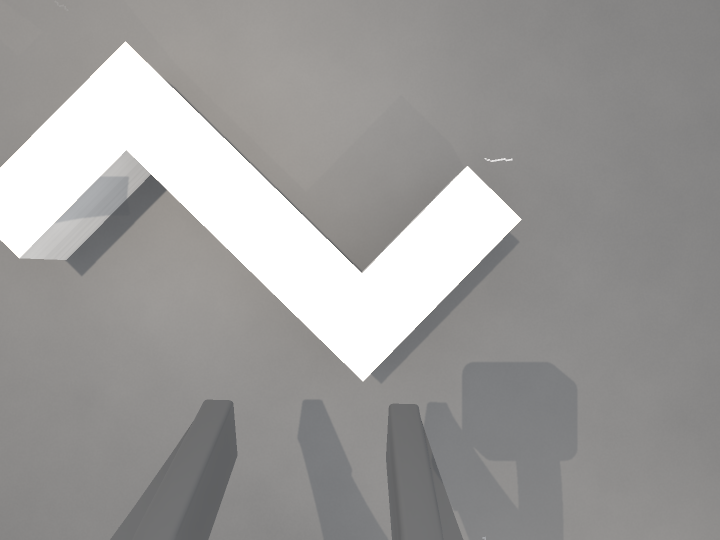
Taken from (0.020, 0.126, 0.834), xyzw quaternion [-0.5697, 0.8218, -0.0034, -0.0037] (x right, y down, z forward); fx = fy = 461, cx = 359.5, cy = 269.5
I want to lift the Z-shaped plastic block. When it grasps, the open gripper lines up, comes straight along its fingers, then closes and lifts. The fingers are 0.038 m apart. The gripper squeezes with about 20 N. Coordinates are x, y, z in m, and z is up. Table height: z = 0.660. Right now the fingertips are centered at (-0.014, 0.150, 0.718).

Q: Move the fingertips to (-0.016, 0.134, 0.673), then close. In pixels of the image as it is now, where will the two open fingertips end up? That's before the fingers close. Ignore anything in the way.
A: (314, 374) and (422, 376)

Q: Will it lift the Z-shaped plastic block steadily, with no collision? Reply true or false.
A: false
